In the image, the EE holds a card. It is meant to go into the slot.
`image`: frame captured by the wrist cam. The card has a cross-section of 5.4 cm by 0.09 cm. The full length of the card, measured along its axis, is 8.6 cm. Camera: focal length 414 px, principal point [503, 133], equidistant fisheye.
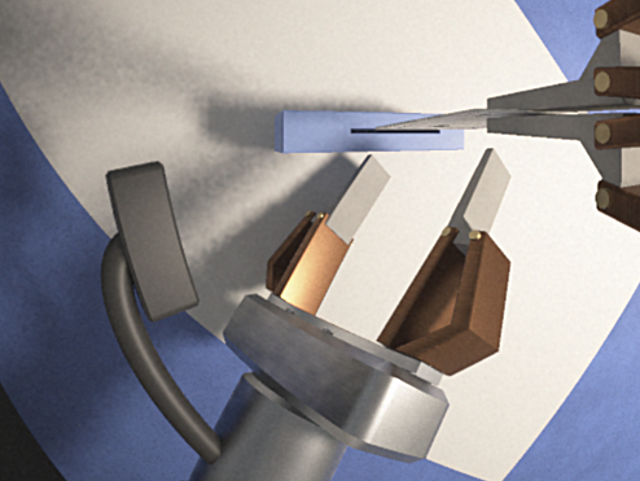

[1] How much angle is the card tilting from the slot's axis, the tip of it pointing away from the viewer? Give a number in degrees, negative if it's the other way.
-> 0
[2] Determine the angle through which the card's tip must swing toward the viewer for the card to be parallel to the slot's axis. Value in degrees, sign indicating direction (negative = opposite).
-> 0
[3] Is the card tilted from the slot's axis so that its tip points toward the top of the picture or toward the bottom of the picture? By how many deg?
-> 1 deg down
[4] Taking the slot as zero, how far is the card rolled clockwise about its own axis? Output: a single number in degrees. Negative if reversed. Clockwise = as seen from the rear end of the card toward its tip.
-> 0
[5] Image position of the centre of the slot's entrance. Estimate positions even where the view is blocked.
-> [397, 130]
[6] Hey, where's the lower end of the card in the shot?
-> [428, 128]
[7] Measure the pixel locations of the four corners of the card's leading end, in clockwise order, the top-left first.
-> [377, 127], [473, 127], [473, 129], [377, 129]
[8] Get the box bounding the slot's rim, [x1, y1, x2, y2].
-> [350, 128, 439, 133]
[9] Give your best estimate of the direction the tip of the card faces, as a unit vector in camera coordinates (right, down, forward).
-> [-0.59, 0.05, 0.81]
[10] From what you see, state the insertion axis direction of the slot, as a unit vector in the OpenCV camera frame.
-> [-0.59, 0.02, 0.81]
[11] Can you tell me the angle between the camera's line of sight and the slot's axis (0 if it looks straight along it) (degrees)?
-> 21
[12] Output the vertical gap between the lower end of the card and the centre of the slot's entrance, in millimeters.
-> 45
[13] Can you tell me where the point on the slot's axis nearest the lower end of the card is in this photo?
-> [430, 128]
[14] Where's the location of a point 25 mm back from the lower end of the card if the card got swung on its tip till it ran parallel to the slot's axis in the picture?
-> [453, 126]
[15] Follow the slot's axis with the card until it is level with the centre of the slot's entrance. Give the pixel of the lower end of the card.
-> [395, 130]
